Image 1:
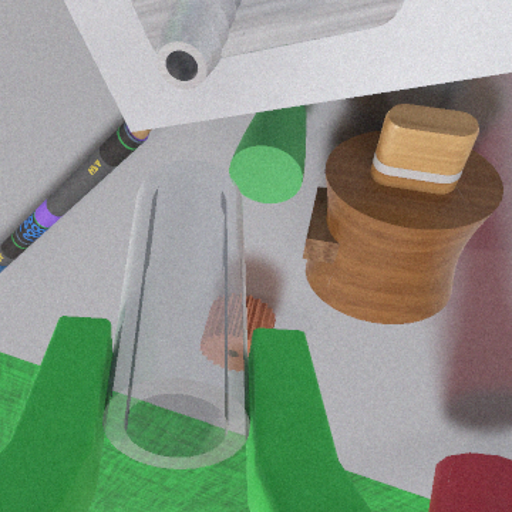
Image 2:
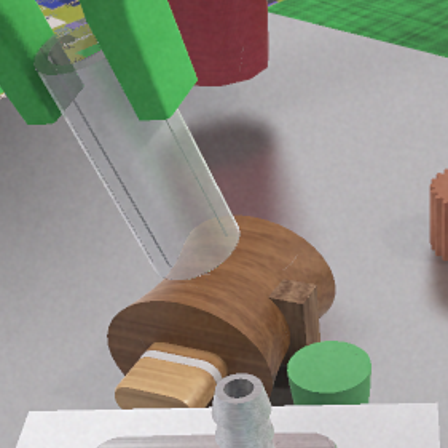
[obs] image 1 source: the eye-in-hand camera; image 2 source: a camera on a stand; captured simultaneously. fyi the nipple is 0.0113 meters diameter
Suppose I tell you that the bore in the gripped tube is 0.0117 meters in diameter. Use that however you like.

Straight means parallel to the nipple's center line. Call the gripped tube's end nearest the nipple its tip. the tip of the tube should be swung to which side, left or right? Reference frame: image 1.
right

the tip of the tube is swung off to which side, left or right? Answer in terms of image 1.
left

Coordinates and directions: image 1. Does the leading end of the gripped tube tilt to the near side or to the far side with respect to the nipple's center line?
Far side

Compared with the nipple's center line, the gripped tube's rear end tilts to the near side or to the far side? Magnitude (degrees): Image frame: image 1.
16° to the near side

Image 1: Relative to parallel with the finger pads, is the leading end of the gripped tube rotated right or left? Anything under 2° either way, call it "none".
none

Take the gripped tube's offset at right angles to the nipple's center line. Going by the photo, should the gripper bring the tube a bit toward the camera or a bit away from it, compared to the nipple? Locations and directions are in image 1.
A bit toward the camera, 3 mm.
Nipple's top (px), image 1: [181, 66]
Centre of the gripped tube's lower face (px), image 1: [189, 207]
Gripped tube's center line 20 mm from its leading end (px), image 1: [184, 292]
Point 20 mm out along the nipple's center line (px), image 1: [148, 147]
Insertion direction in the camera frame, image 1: [0.25, -0.85, 0.47]
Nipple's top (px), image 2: [238, 388]
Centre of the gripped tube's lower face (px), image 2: [196, 248]
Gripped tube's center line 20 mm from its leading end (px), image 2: [148, 160]
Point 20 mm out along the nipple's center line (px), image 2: [227, 299]
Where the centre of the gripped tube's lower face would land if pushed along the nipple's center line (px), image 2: [213, 363]
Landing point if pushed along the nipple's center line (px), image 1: [226, 99]

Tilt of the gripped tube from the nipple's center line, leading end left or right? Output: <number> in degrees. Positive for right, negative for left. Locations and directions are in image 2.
17

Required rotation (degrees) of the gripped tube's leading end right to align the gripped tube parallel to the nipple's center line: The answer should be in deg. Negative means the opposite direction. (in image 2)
-17
